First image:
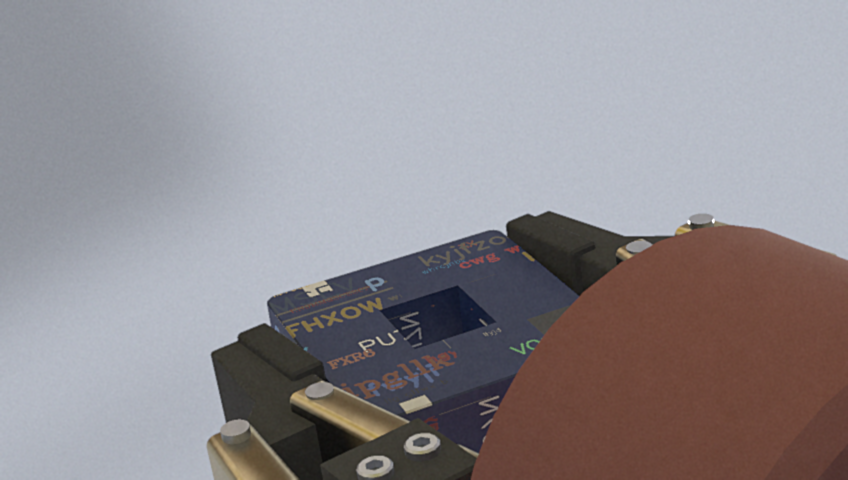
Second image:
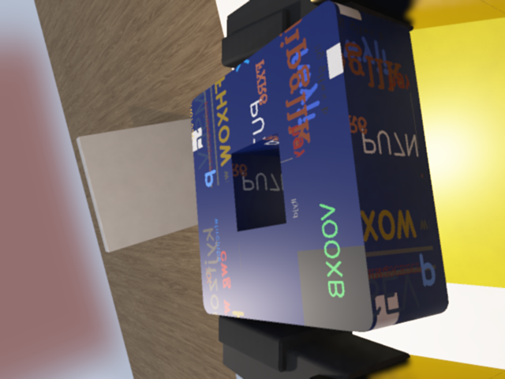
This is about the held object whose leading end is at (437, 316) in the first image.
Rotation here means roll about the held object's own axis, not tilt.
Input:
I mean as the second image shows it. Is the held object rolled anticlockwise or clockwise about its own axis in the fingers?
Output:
Anticlockwise
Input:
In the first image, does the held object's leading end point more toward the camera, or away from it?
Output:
Toward
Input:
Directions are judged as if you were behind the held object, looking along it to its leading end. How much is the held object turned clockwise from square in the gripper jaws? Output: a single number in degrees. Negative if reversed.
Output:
-10
